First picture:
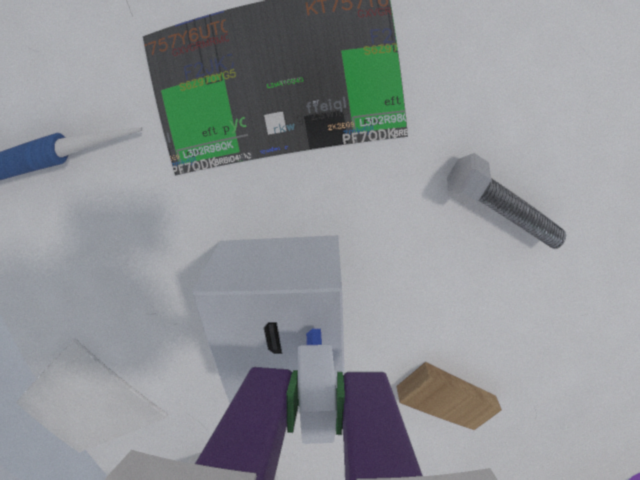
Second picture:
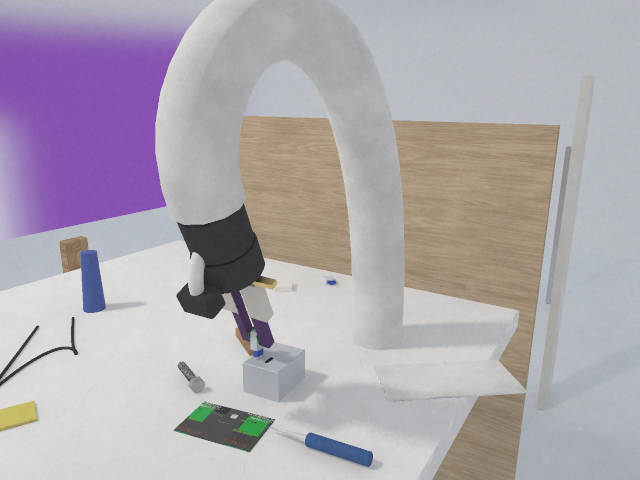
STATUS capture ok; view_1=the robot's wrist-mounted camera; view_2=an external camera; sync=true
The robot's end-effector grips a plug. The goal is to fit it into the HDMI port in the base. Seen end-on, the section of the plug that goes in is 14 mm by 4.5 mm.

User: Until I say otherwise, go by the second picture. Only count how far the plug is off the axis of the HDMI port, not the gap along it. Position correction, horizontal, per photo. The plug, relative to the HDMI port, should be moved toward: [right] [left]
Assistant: Right
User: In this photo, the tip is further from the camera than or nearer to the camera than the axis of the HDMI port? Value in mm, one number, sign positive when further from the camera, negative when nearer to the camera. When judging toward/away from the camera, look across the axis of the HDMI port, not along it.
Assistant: 7
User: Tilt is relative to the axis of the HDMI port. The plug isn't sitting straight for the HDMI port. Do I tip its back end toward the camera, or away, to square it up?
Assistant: Toward
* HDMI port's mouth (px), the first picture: (272, 338)
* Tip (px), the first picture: (313, 343)
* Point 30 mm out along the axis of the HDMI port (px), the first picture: (260, 413)
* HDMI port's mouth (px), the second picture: (269, 360)
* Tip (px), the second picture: (259, 355)
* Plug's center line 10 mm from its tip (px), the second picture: (259, 347)
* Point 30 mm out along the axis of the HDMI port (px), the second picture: (268, 335)
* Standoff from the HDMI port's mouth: 3 mm
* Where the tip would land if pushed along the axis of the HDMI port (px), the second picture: (259, 357)
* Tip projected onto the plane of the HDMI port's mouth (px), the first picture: (313, 337)
